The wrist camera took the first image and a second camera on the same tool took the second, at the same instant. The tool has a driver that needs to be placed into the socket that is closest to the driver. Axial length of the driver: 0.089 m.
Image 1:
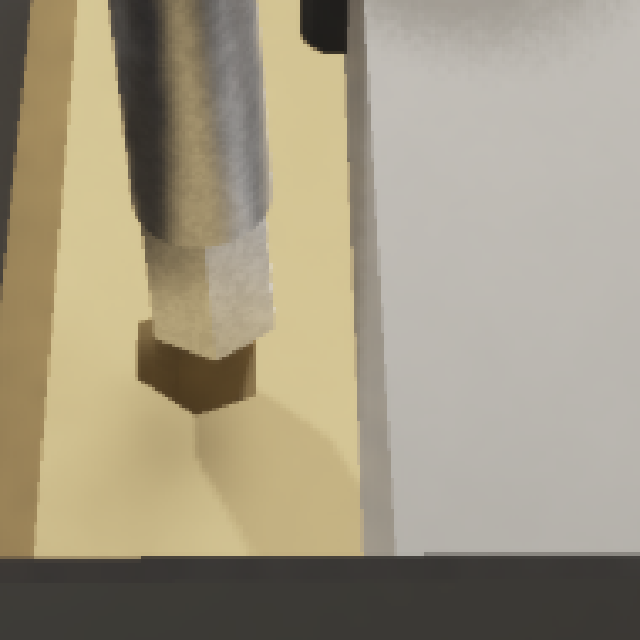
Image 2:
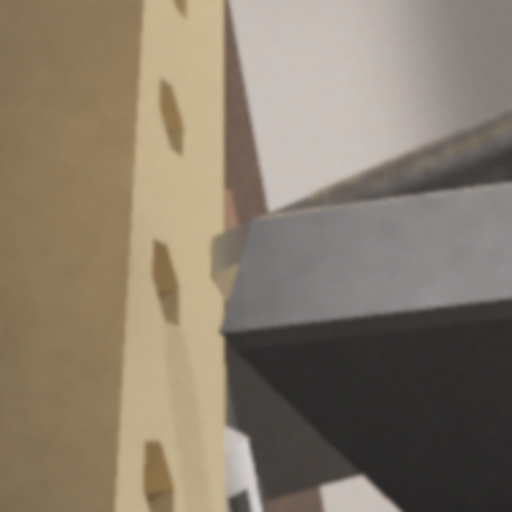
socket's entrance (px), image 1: (196, 358)
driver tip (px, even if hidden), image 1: (214, 312)
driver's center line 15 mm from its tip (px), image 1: (196, 131)
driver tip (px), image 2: (230, 277)
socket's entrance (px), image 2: (166, 282)
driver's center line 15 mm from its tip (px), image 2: (383, 212)
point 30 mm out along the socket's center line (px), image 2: (500, 204)
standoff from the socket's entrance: 5.5 mm
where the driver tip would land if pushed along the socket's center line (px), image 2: (165, 292)
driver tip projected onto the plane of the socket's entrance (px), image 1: (196, 373)
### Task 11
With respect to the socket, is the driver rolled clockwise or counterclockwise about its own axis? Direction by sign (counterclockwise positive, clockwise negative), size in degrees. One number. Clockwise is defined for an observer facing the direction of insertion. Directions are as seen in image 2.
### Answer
3
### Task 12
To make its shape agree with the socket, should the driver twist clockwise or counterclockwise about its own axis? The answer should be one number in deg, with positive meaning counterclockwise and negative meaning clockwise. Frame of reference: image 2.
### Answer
-3
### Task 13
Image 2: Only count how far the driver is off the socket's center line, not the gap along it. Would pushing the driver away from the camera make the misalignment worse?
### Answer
No
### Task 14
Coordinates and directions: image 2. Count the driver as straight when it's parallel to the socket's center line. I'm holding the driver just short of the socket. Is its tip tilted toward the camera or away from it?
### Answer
Away from the camera.
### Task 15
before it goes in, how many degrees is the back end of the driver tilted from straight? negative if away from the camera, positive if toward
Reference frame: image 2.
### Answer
+12°
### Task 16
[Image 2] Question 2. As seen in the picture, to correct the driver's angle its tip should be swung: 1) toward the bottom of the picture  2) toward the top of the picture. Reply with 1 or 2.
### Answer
2
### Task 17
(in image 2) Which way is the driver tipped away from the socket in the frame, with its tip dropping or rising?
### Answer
dropping
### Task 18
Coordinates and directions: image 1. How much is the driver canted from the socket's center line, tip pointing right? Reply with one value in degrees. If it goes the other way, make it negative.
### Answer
15
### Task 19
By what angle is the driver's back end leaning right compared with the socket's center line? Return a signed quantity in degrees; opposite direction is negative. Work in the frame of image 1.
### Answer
-15
